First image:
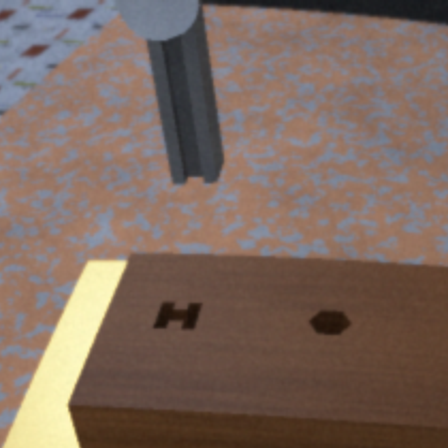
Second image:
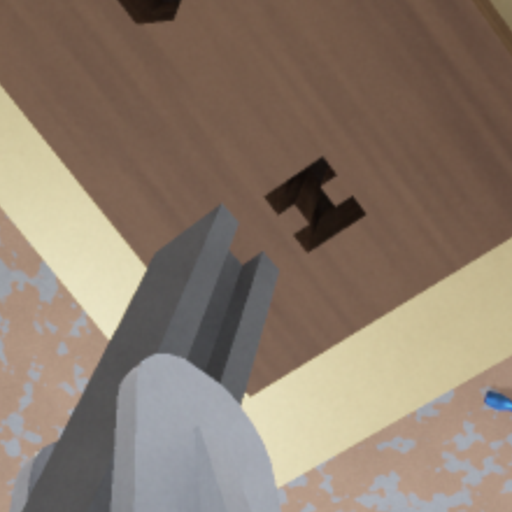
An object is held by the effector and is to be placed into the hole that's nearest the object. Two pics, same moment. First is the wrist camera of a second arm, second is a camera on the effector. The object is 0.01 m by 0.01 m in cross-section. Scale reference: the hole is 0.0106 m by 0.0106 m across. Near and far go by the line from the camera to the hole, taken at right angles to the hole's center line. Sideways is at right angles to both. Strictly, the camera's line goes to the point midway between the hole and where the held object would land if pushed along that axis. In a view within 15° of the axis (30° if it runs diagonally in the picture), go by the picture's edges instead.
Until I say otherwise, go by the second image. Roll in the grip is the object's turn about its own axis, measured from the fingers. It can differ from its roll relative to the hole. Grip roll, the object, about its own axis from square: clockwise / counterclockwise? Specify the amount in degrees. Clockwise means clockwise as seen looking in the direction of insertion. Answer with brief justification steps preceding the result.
Across its leading end, its midline runs from (187, 228) to (245, 294)
Square in the fingers, that would run from (185, 230) to (248, 292)
So it's rolled about 5° clockwise
Answer: clockwise, 5°

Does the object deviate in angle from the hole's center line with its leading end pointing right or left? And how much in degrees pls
left, 2°

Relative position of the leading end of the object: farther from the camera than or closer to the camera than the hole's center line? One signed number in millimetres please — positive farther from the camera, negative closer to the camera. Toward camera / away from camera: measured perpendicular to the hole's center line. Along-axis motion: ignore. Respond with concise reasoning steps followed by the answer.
The second image: leading end at (216, 261), hole at (314, 205)
The first image: leading end at (198, 172), hole at (178, 315)
Let g be the gap along the axis, d the offset away from the second image's camera, and s the offset to the right in the second image
s ≈ -8.4 mm
In the second image it looks 9.6 mm out along the axis: 0.34 g + 0.94 d + 0.06 s = 9.6
In the first image it looks 31.3 mm out along the axis: 0.79 g + 0.6 d - 0.14 s = 31.3
Solving: g = 41.3 mm, d = -4.2 mm
Answer: -4.2

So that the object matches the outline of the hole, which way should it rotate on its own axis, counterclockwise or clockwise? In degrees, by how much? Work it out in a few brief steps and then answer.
Across its leading end, its midline runs from (187, 228) to (245, 294)
Matched to the hole, that would run from (189, 227) to (244, 295)
So it's rolled about 2° counterclockwise
Answer: clockwise, 2°
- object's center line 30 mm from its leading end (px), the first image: (179, 50)
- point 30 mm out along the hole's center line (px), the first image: (163, 215)
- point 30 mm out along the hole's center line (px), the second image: (285, 284)
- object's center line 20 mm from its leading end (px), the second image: (184, 342)
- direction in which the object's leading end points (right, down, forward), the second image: [0.20, -0.41, 0.89]
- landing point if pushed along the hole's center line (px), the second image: (271, 155)
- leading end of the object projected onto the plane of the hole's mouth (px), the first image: (215, 315)
